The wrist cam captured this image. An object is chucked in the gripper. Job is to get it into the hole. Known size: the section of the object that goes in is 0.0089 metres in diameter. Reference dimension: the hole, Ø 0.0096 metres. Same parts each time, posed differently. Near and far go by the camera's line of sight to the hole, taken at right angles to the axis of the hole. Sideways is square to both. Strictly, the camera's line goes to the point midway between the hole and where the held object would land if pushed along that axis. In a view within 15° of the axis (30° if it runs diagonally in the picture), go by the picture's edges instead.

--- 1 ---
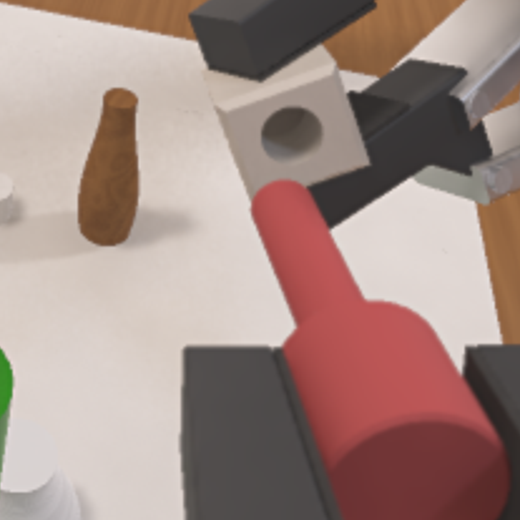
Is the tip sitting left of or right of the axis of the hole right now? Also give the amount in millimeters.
6 mm left
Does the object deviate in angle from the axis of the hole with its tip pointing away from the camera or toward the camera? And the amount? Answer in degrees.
6.8° toward
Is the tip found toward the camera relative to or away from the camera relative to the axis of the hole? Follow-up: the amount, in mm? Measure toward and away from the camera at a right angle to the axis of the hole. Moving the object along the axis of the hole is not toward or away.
3 mm away
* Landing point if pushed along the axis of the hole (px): [262, 166]

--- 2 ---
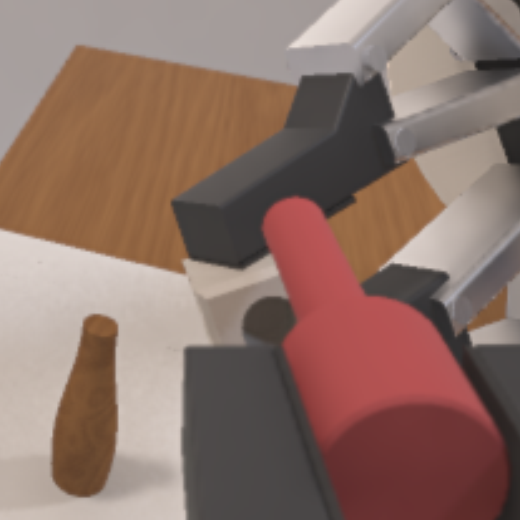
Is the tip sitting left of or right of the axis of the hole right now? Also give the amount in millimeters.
1 mm right
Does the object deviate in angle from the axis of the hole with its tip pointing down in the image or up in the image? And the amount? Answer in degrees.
14.2° up
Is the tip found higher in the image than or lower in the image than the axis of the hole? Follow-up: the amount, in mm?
18 mm higher
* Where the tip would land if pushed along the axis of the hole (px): [278, 207]

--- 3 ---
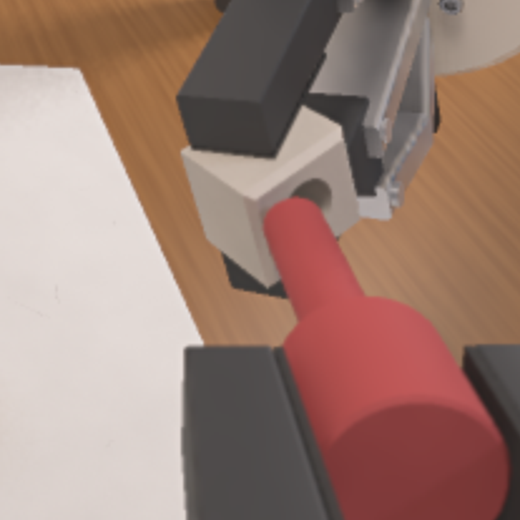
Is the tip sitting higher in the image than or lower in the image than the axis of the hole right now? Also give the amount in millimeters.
3 mm lower
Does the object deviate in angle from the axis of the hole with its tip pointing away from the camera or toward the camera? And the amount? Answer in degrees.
23.6° away
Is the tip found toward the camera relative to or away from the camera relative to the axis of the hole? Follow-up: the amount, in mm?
4 mm toward
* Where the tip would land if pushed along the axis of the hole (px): [282, 216]
